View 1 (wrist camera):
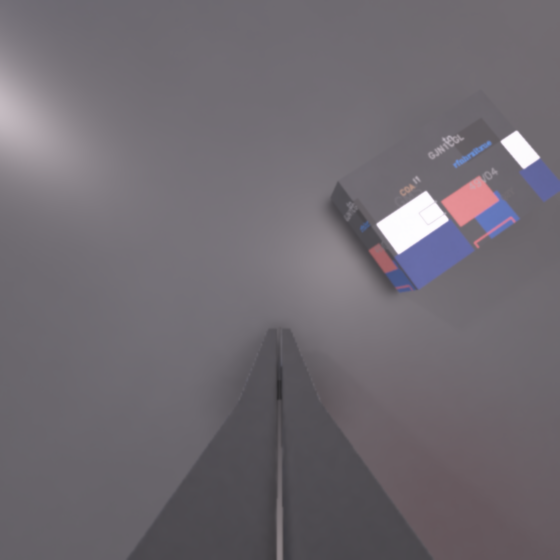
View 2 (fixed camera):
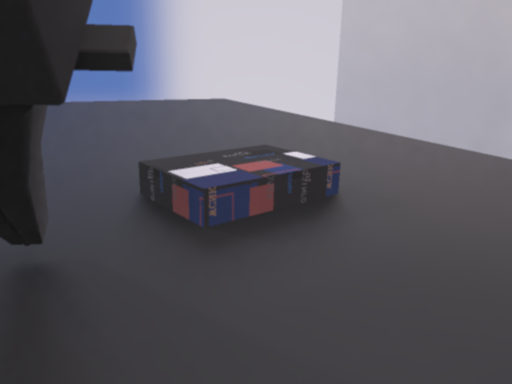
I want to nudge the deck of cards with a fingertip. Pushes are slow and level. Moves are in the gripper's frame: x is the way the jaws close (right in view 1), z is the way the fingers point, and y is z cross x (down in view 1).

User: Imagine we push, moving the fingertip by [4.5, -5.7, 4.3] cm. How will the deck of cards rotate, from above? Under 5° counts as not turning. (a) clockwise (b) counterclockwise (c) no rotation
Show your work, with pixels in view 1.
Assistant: The push goes from [279, 336] to [363, 197].
In view 1, it goes mostly up.
The center of mass is at [439, 192].
The push's line passes left of the center of mass.
Pushing up, left of the center of mass, turns it clockwise.
Answer: a

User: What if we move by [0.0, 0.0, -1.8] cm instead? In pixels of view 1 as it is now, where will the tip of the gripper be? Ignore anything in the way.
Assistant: [280, 365]
